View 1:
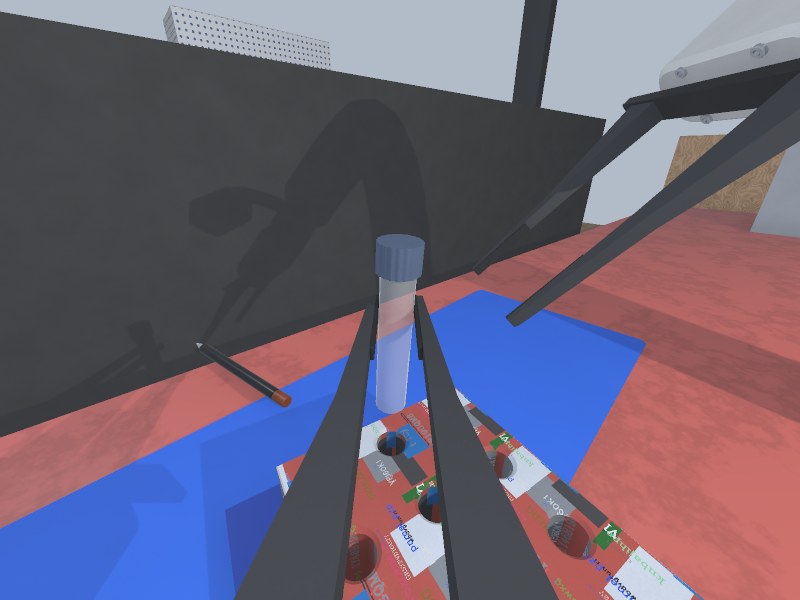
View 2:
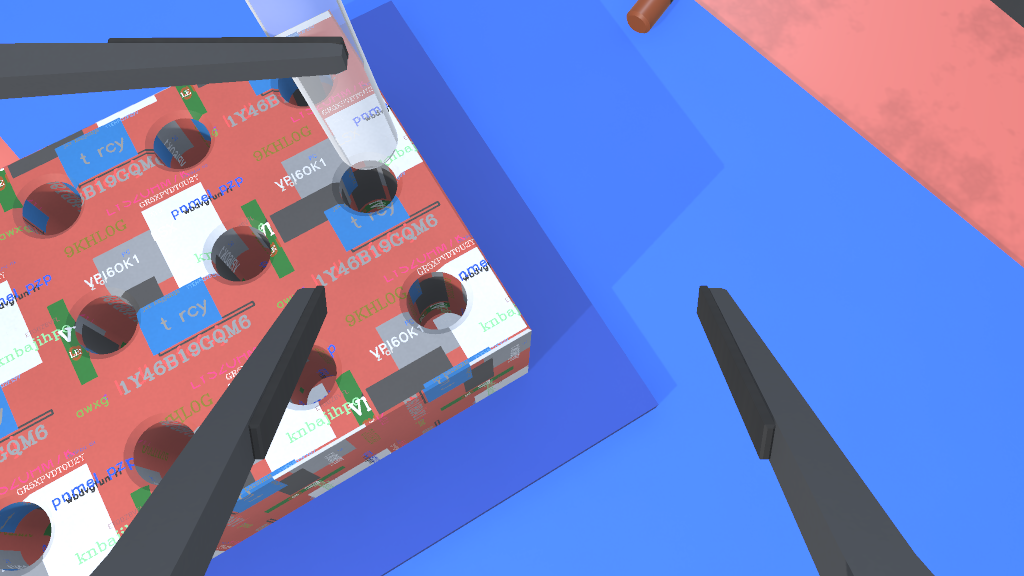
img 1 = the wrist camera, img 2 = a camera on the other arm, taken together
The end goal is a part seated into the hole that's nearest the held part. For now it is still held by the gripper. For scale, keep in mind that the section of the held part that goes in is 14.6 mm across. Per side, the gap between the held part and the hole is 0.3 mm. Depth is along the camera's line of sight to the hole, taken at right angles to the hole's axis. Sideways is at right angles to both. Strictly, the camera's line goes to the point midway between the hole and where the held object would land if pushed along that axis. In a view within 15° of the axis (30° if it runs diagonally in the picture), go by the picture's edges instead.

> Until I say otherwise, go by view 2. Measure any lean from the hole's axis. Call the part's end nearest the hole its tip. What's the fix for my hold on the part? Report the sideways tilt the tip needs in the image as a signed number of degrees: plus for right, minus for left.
-4°

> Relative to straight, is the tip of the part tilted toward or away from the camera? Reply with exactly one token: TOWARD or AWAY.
AWAY

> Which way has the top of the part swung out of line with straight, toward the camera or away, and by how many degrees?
Toward the camera, 2°

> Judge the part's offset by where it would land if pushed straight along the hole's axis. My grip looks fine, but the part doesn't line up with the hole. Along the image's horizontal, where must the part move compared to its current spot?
To the left of it.
